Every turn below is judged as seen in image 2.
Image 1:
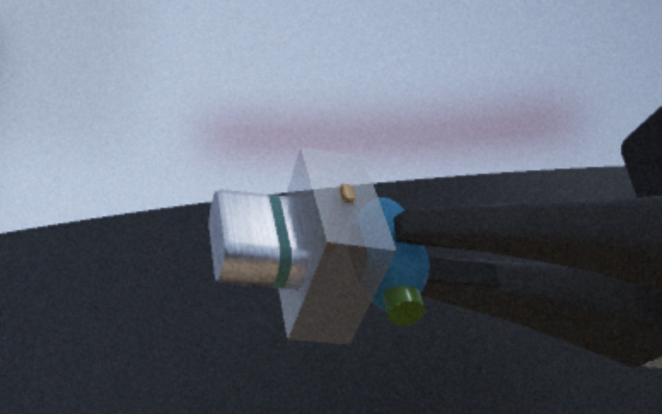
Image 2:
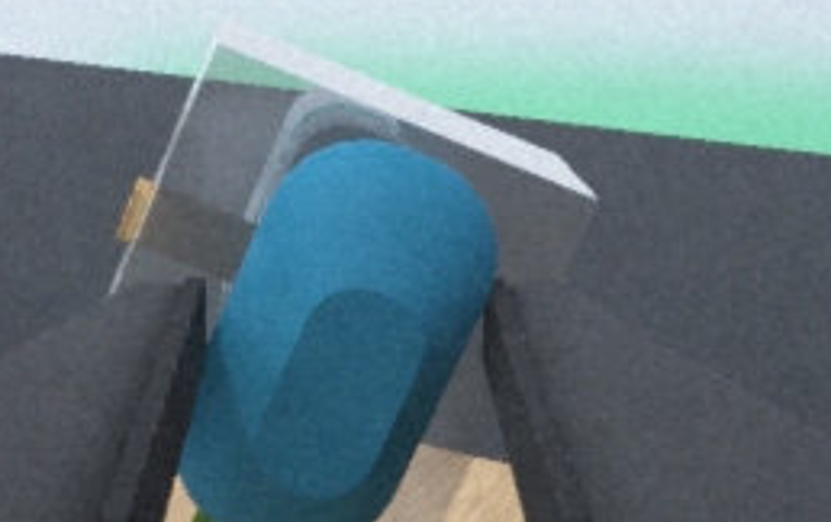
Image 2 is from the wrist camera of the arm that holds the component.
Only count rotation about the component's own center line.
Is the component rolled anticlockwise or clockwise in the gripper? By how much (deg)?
23° clockwise
